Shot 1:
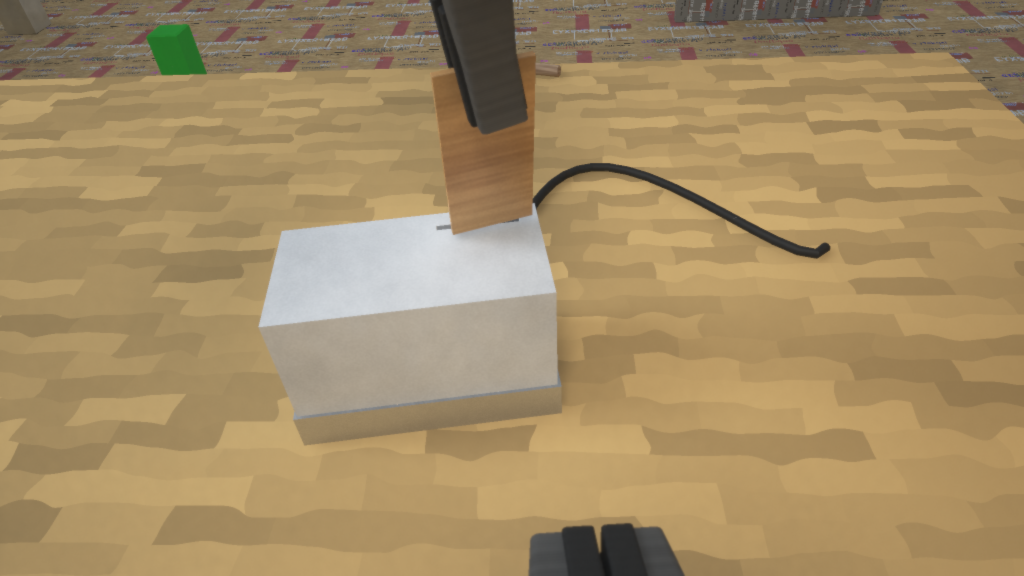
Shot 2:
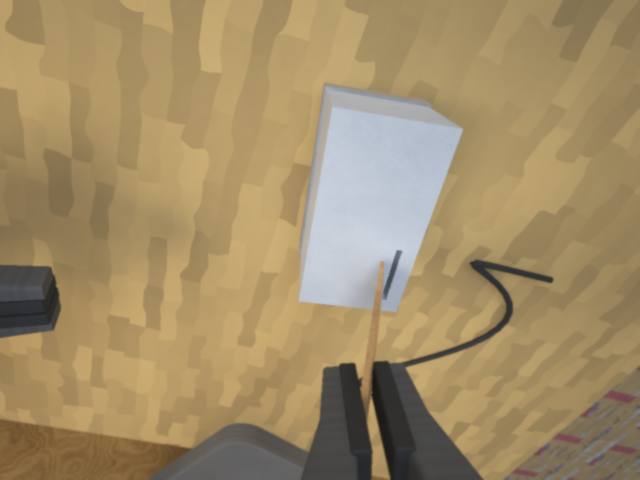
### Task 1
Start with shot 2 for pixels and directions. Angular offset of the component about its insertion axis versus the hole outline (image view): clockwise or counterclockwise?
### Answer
counterclockwise

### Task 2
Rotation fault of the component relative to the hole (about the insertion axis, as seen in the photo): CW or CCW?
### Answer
CCW

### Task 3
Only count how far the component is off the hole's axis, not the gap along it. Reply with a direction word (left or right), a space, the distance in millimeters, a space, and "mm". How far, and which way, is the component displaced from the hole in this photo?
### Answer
left 6 mm

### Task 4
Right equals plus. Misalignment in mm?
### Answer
-6 mm

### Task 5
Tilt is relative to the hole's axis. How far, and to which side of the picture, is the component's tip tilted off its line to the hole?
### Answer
13° to the right

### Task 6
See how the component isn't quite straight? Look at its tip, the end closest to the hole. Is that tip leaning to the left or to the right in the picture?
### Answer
Right

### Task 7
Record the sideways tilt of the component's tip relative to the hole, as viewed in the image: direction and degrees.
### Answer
Right, 13°

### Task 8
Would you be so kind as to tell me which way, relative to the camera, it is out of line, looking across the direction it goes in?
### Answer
Away from the camera

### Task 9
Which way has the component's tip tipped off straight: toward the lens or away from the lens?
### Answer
Away from the lens, by 6°.
